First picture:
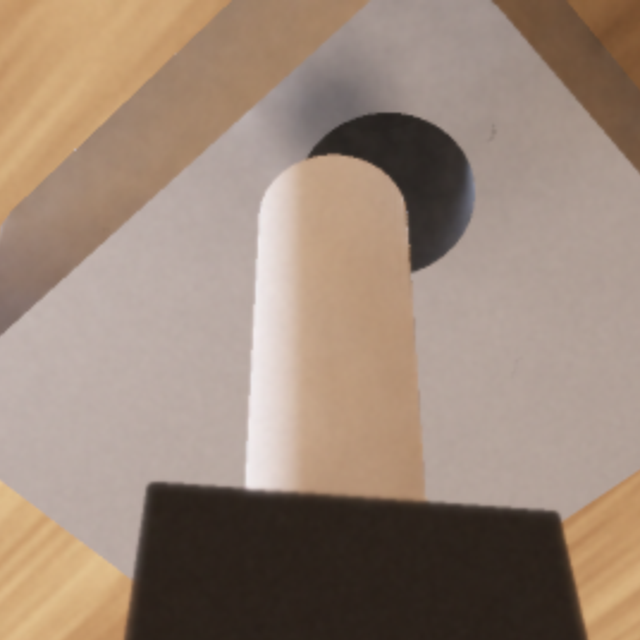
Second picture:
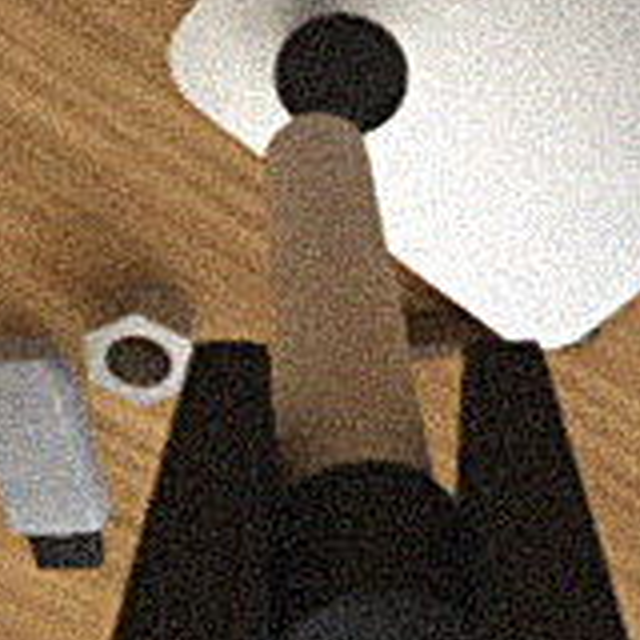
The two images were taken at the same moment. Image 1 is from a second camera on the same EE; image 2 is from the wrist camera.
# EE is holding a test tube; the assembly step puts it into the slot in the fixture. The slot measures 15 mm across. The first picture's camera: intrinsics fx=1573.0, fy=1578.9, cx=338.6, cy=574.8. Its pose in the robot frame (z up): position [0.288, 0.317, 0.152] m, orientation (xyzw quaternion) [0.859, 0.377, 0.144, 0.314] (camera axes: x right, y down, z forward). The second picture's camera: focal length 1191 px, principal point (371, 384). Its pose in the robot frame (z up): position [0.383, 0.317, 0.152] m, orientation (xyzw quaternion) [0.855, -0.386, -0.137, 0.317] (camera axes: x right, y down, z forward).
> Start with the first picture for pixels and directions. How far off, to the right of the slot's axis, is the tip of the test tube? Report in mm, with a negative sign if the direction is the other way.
-4
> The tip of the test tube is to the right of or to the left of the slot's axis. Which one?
left
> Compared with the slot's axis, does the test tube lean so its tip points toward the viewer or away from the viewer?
toward
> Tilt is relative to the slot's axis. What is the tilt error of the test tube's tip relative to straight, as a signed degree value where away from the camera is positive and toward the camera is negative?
-5.0°
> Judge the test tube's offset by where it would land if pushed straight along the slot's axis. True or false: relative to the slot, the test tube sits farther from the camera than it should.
False
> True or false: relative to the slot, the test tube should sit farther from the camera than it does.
True
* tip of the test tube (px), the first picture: (333, 213)
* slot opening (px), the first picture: (385, 197)
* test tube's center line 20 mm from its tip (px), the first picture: (334, 373)
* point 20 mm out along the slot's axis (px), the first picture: (394, 323)
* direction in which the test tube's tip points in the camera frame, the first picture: [-0.01, -0.71, 0.70]
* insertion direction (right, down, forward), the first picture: [-0.01, -0.65, 0.76]
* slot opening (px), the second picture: (341, 78)
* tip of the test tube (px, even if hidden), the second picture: (316, 158)
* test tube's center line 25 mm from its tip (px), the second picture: (333, 295)
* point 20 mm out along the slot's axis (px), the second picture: (339, 172)
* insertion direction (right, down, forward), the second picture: [-0.01, -0.65, 0.76]
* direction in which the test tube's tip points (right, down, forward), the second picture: [-0.10, -0.64, 0.76]
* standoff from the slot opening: 9 mm
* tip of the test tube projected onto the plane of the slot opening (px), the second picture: (318, 118)
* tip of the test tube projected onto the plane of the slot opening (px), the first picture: (332, 162)
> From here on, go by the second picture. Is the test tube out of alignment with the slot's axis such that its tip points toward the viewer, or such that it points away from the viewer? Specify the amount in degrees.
0.6° away
